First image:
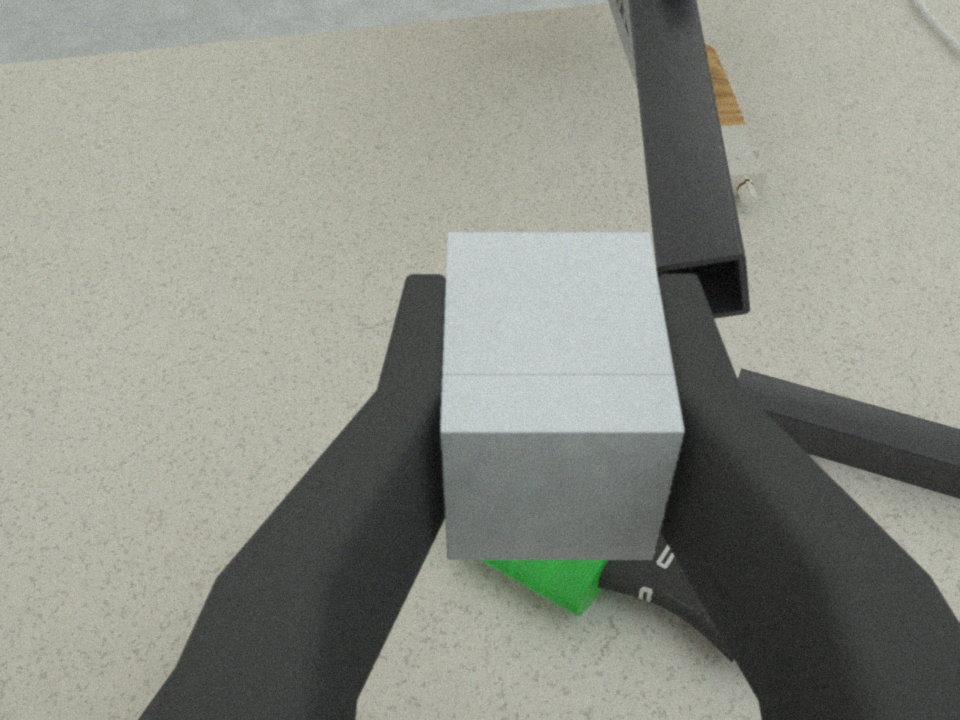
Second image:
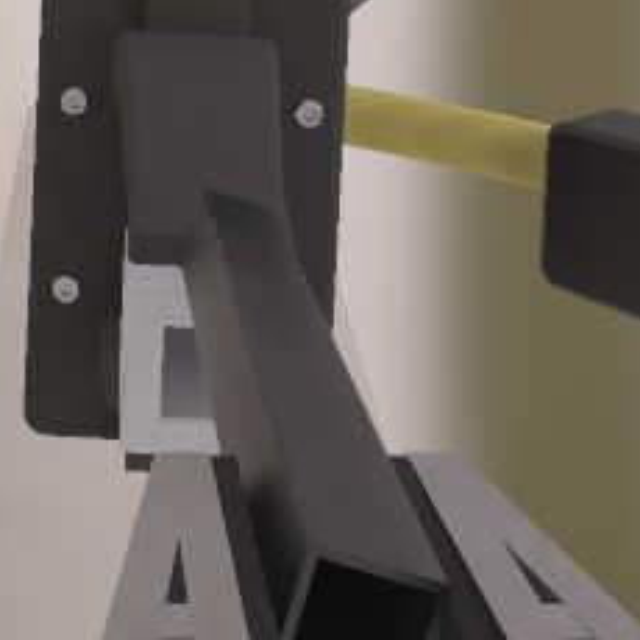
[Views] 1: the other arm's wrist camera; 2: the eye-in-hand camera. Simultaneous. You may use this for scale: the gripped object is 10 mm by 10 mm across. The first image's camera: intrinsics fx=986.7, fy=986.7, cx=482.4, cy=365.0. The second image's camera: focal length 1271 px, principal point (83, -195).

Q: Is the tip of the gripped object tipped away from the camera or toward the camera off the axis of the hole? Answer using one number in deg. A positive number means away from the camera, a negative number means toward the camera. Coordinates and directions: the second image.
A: 2

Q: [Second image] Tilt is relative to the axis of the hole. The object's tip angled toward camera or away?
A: away

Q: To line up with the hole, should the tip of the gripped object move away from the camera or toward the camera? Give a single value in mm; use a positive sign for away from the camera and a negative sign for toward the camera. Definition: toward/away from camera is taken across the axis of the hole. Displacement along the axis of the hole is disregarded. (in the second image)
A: 17.8

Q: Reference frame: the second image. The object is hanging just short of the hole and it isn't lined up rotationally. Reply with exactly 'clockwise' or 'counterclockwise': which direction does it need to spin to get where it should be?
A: counterclockwise

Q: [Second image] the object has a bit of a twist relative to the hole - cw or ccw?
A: cw

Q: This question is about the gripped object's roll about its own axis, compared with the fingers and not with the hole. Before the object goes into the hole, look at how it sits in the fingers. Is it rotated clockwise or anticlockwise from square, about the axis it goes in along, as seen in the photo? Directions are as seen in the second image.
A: It's rotated clockwise from square.

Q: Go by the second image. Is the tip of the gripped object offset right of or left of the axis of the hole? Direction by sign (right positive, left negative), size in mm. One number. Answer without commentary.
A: 5.3

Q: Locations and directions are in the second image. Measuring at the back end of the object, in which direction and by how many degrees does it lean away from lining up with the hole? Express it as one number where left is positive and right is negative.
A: -2°

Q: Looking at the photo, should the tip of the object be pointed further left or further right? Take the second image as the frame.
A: It should be pointed further right.
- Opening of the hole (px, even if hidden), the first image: (543, 302)
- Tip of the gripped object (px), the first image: (704, 290)
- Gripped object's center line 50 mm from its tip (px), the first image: (669, 52)
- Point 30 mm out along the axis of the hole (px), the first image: (534, 150)
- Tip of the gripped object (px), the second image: (226, 235)
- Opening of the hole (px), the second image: (208, 375)
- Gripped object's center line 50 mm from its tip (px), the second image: (290, 427)
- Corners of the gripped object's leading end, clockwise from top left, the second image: (200, 186), (275, 209), (252, 284), (177, 261)
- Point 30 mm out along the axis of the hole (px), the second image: (227, 515)
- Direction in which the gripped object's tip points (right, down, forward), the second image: [0.00, 0.00, 1.00]
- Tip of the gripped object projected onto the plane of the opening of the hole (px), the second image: (226, 234)
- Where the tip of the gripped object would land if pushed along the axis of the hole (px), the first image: (704, 293)

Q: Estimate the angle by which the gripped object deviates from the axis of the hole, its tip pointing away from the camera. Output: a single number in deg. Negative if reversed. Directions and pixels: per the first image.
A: 1

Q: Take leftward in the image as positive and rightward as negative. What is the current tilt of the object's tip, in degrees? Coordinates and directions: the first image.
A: 3°

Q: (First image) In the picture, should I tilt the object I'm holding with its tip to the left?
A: No
